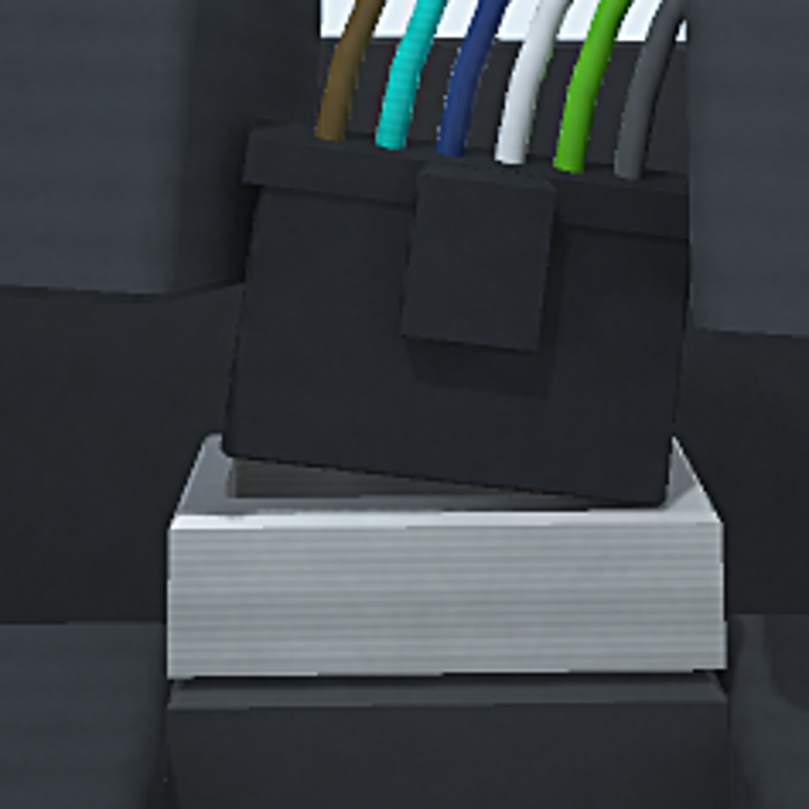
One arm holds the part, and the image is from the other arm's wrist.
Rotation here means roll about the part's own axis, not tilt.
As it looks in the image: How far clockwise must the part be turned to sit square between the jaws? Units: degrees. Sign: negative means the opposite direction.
17
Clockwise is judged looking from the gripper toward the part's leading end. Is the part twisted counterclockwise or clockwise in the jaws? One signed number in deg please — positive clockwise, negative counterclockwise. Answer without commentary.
-17
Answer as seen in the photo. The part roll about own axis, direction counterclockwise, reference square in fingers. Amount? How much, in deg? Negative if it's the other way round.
17
